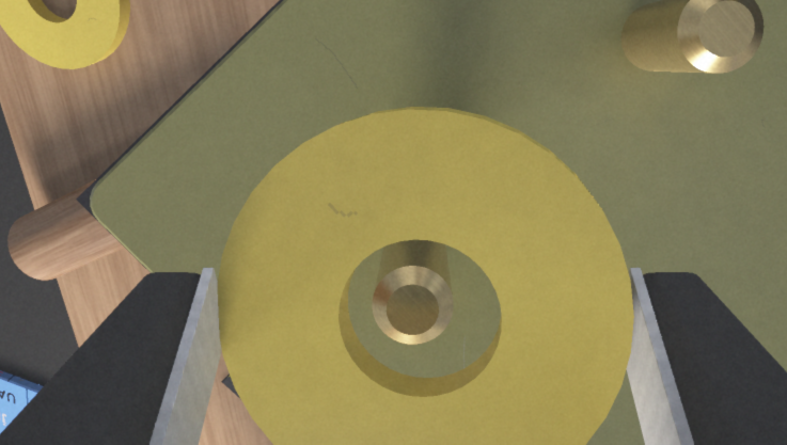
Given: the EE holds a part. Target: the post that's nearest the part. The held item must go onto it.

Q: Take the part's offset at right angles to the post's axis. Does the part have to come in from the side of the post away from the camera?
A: No
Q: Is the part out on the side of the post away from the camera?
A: No
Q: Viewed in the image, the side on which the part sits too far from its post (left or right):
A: Right
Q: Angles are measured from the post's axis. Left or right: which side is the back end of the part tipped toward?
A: Left
